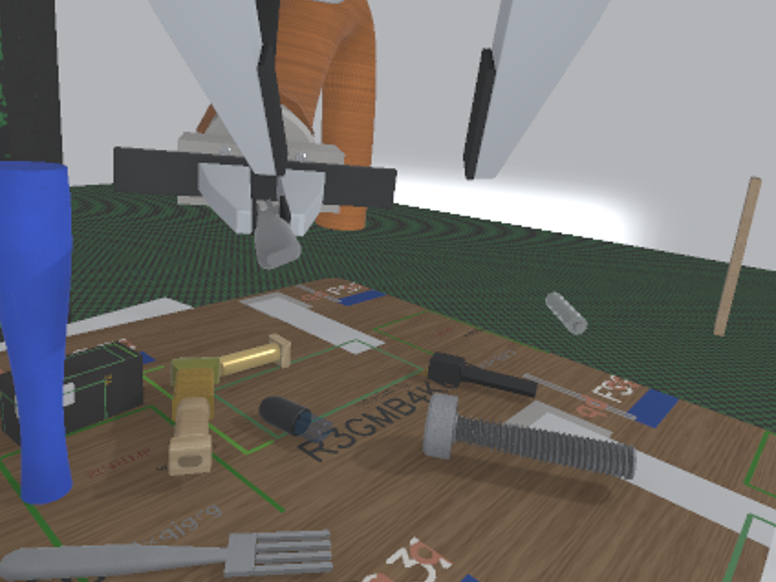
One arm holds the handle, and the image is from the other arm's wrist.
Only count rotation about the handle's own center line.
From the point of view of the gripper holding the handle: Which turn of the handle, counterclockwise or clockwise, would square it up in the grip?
Counterclockwise
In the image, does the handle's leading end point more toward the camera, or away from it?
Toward
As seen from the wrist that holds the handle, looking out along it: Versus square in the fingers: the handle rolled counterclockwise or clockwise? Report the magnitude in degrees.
Clockwise, 25°
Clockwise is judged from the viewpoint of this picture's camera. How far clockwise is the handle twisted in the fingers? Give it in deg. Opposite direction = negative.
-25
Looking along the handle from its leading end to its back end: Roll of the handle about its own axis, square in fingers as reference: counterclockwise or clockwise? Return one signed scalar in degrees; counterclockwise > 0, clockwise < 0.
+25
